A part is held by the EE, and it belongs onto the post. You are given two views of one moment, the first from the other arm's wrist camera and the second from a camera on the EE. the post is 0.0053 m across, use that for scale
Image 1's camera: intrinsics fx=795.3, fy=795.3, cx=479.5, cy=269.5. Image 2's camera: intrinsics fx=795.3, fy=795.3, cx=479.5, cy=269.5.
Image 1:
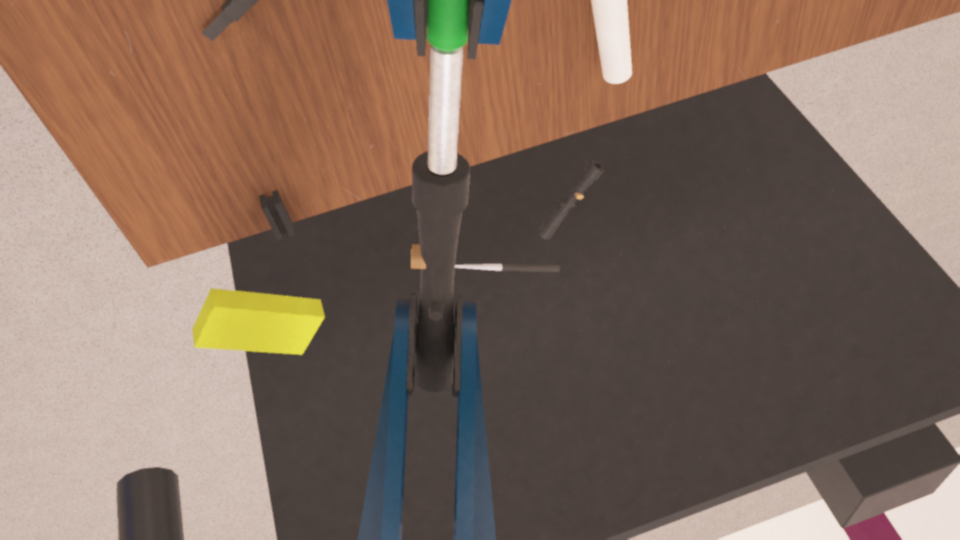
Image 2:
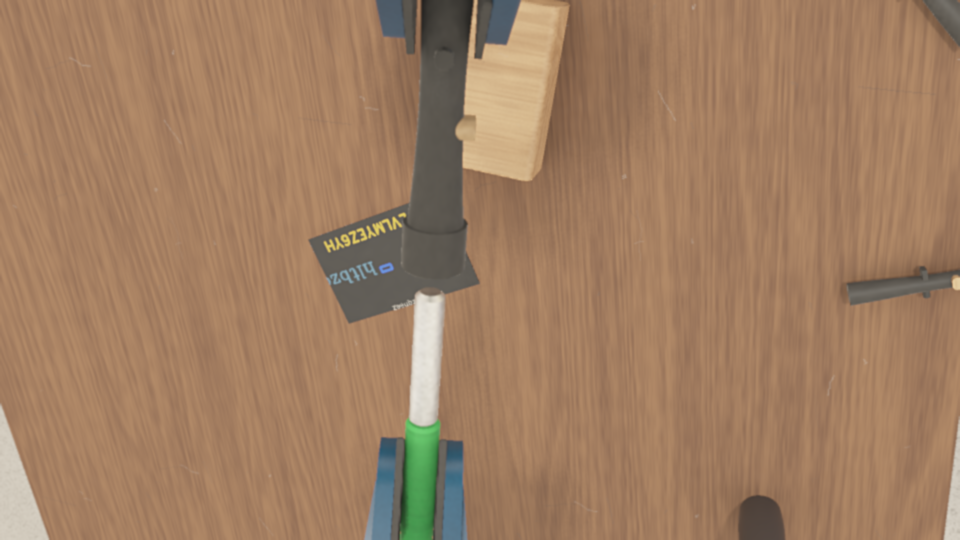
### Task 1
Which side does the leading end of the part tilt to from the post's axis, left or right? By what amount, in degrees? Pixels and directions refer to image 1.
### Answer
0 degrees
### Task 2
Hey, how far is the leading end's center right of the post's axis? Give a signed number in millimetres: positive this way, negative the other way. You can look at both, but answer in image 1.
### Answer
-0.1
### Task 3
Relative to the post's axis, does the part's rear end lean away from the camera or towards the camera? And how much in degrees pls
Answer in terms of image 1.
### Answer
Towards, 1 degree
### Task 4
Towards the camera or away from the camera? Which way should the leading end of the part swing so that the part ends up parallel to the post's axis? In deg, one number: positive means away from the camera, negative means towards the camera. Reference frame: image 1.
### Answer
-1
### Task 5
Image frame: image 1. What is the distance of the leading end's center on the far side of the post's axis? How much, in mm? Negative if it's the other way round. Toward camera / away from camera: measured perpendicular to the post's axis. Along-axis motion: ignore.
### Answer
3.9
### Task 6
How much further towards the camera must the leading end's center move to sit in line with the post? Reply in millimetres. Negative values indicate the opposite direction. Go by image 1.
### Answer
3.9
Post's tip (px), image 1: (441,167)
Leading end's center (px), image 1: (441,166)
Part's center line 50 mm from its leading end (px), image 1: (435,329)
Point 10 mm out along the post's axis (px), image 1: (440,206)
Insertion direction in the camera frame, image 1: [0.07, -0.66, -0.75]
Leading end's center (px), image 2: (433,266)
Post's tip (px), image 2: (430,291)
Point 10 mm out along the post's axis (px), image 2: (433,238)
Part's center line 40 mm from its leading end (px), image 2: (445,31)
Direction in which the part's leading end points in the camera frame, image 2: [-0.07, 0.90, 0.43]
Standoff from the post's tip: 3.1 mm
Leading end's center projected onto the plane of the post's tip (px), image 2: (432,282)
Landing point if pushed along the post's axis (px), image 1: (441,154)
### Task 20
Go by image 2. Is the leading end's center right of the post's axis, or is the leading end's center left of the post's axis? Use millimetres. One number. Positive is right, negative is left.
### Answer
0.1
